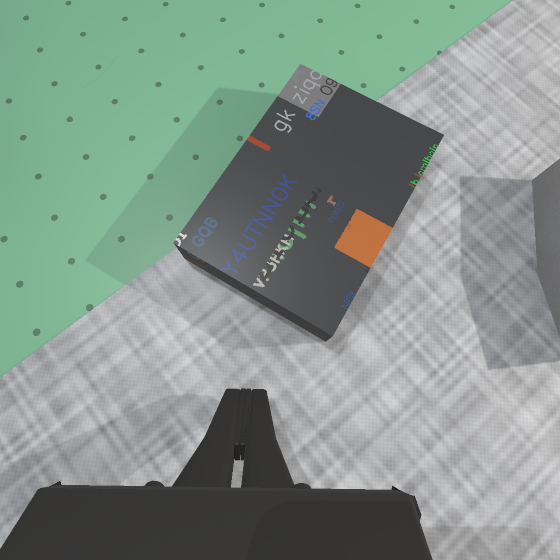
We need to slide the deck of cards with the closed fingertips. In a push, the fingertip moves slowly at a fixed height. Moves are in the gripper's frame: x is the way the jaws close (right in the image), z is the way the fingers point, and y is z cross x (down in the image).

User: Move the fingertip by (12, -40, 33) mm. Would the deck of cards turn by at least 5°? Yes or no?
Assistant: No

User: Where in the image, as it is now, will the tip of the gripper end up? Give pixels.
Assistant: (281, 264)

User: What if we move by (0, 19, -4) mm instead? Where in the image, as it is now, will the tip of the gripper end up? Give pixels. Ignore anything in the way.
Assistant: (246, 441)
